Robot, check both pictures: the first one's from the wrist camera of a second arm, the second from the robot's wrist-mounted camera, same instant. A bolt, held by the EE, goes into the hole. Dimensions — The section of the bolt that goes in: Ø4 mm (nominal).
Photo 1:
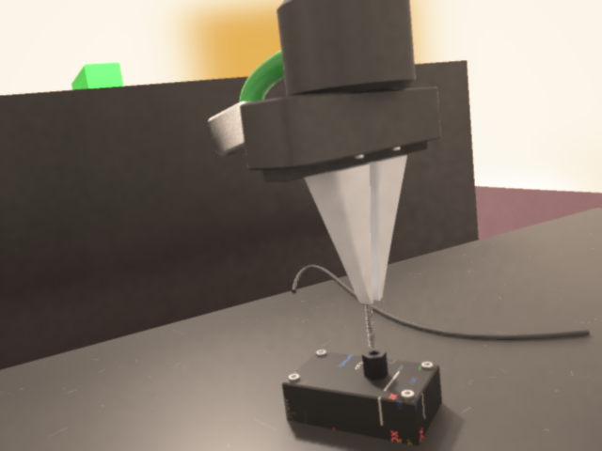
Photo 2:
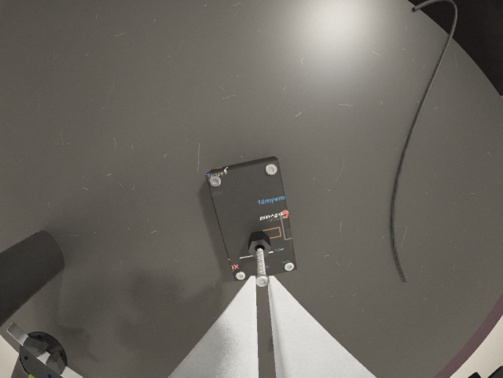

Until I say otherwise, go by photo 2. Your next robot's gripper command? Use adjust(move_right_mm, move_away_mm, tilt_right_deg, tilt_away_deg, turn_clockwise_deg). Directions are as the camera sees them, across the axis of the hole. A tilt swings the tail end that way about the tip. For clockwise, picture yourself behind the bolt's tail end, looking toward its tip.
adjust(0.0, 0.5, 0, 0, 0)
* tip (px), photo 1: (372, 347)
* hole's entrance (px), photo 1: (373, 352)
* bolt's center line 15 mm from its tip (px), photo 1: (370, 322)
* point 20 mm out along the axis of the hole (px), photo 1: (370, 319)
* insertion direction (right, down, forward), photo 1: [0.12, 0.98, 0.18]
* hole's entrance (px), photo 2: (259, 249)
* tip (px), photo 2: (259, 251)
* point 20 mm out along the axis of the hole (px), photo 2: (260, 266)
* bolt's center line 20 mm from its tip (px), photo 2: (261, 269)
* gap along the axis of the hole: 3.4 mm
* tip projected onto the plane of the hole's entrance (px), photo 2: (259, 248)
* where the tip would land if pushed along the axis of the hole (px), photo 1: (373, 352)
